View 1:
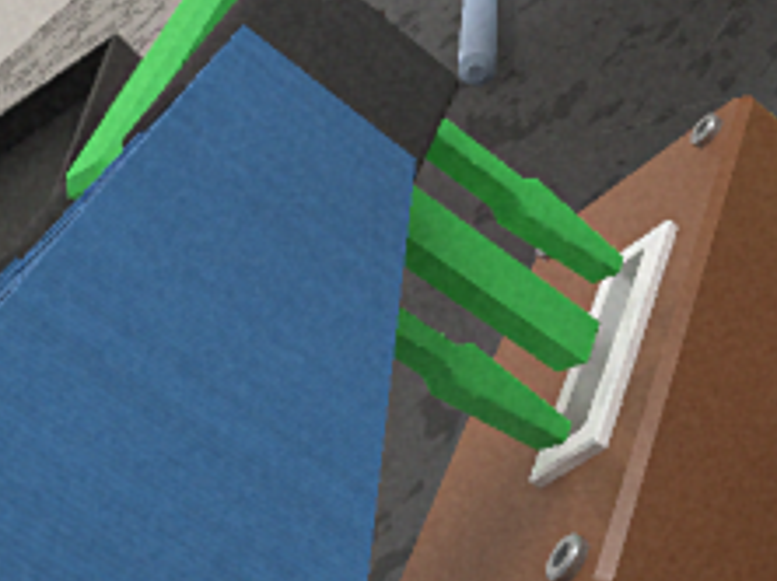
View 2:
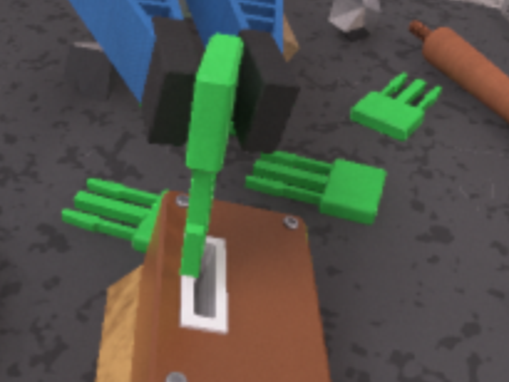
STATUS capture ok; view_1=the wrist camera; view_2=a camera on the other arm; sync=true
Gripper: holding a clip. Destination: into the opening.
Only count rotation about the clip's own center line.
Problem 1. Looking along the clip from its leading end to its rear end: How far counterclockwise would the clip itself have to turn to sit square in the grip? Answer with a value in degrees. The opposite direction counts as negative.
-19.3

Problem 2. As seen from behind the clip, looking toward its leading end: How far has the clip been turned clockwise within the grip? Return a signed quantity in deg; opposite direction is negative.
19.3
